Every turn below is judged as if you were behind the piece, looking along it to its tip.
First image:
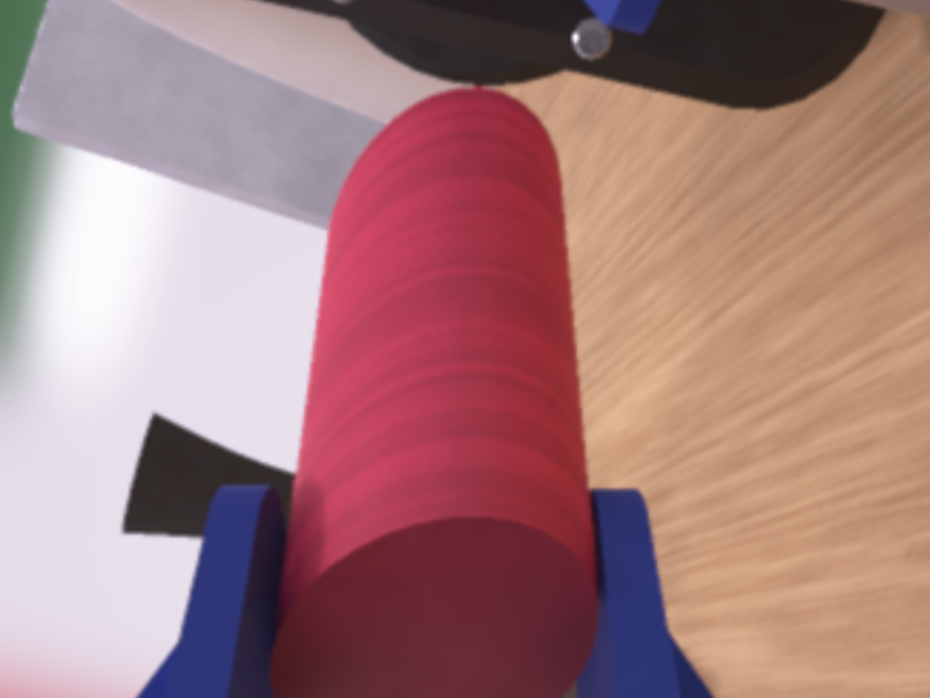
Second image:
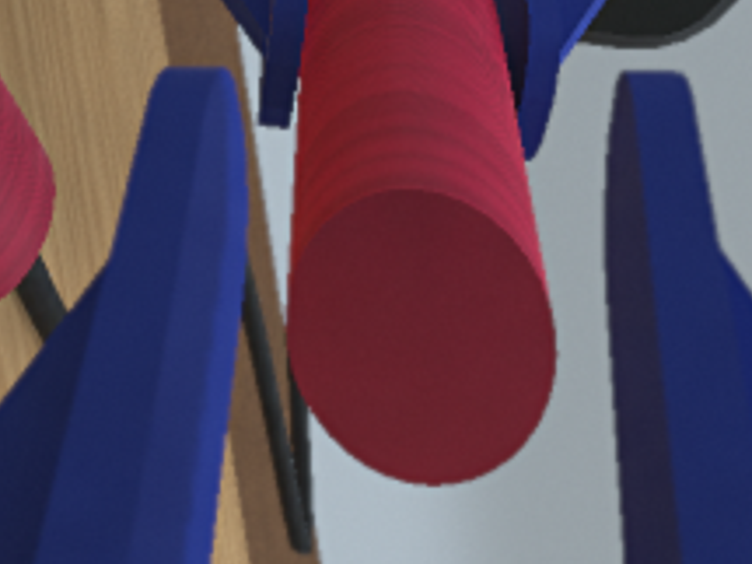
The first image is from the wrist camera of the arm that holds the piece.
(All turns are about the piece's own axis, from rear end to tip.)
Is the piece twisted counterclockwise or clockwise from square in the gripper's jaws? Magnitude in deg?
Clockwise, 20°
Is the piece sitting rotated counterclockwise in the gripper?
No
